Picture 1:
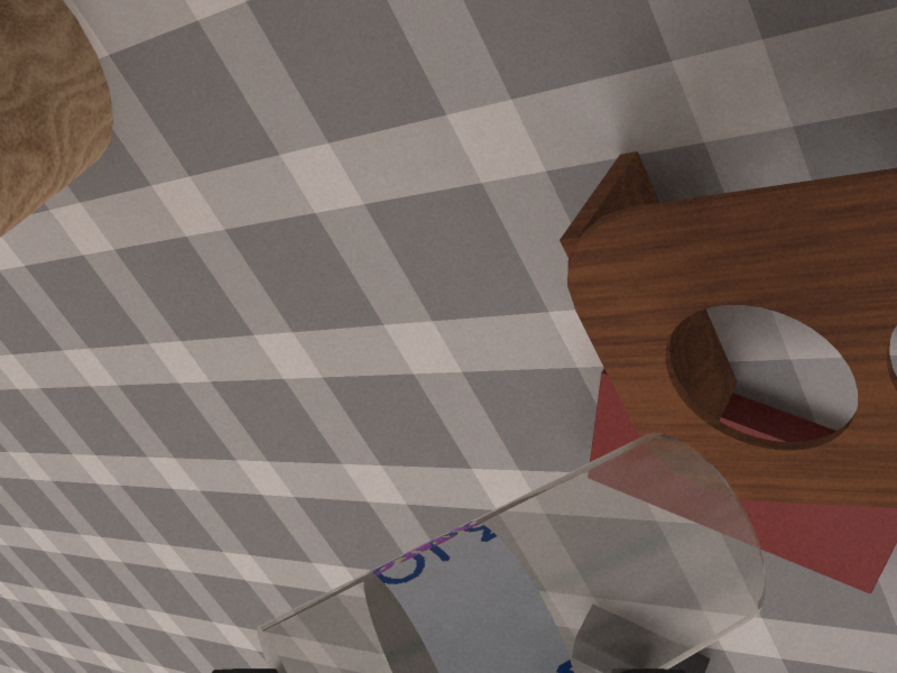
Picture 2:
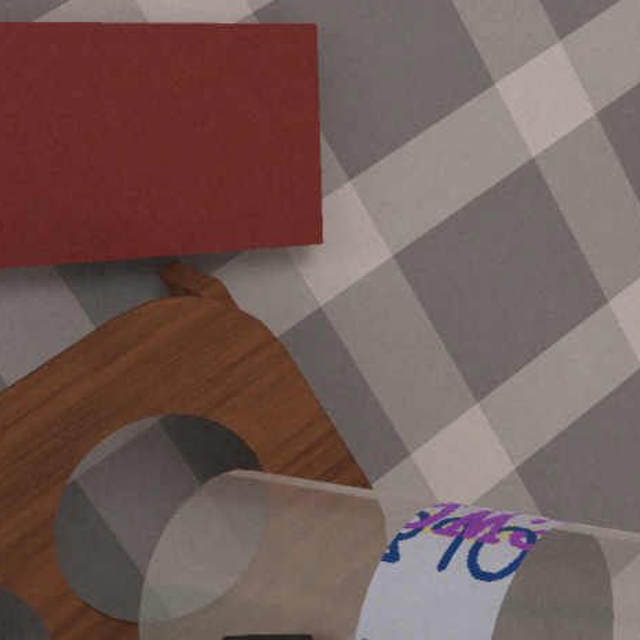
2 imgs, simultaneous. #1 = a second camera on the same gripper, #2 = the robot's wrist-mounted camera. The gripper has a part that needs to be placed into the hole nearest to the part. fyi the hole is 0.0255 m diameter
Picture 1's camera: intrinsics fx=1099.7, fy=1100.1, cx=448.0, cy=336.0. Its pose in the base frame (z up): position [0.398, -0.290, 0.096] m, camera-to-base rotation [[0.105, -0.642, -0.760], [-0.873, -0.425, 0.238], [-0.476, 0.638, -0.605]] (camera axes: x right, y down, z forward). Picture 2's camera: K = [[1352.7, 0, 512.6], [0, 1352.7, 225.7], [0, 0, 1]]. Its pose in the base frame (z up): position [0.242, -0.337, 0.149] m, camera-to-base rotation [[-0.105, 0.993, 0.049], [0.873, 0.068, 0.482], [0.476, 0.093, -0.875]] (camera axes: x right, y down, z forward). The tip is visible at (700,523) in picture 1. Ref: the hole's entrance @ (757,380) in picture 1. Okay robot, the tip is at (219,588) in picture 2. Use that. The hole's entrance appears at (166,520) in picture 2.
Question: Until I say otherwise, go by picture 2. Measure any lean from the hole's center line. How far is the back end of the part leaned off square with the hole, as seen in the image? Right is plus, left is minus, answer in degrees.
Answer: 31.9°
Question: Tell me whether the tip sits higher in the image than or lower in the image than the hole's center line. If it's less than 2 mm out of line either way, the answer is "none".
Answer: none
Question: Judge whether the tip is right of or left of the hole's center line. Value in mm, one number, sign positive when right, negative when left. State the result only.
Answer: -0.9
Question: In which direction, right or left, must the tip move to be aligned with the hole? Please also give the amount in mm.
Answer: right, 0.9 mm
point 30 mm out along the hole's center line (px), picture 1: (678,553)
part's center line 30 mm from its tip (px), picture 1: (482,640)
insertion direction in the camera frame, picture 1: [0.48, -0.64, 0.61]
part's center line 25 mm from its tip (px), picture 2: (425,634)
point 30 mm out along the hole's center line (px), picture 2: (243,607)
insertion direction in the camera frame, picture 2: [-0.48, -0.09, 0.87]
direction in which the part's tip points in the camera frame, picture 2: [-0.87, -0.04, 0.49]
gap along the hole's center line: 24.7 mm
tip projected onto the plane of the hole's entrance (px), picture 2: (159,519)
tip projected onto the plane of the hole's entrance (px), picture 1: (763,384)
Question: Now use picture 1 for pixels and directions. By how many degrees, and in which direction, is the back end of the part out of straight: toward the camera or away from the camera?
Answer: 4.0°, away from the camera
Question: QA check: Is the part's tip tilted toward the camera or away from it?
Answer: The tip is tilted 4.0° toward the camera.
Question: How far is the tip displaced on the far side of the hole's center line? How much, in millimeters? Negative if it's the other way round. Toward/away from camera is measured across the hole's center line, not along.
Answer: 0.2
